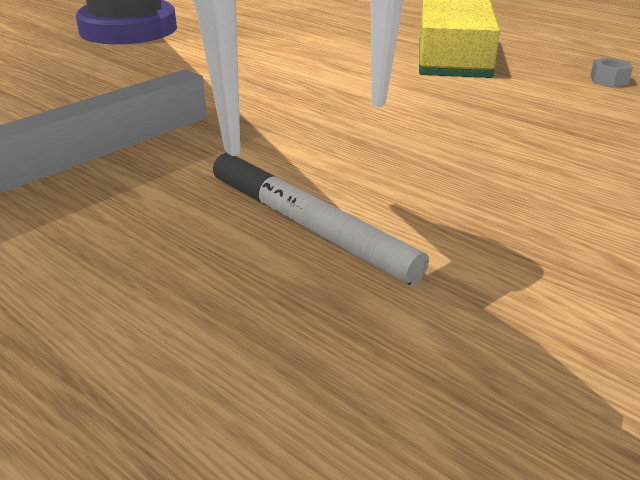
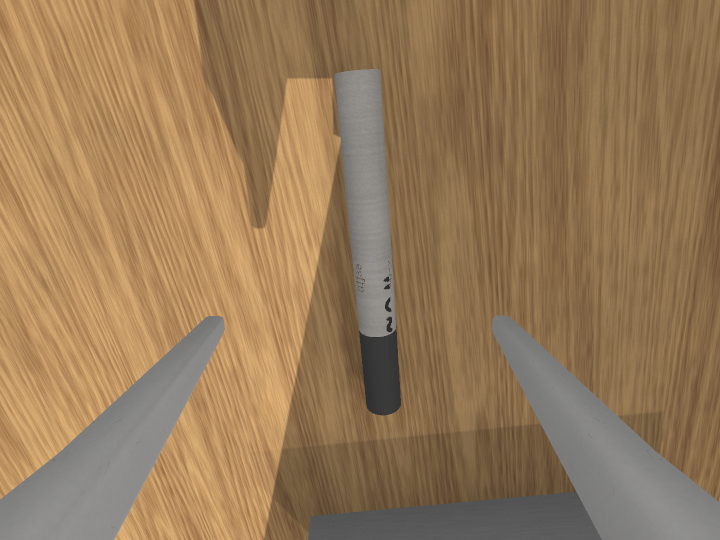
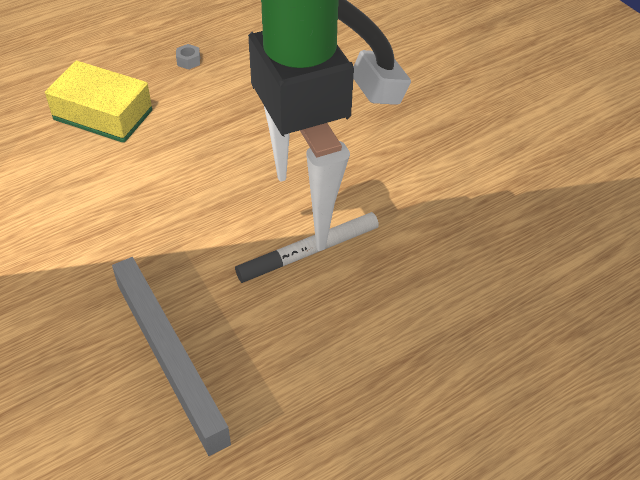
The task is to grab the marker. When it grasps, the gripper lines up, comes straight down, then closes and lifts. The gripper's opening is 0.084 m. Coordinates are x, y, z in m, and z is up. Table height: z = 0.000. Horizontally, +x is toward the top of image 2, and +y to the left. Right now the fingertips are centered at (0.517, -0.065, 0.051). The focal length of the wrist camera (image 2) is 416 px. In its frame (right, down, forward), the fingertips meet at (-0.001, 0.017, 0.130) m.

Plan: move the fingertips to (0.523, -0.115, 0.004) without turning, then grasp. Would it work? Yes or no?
No
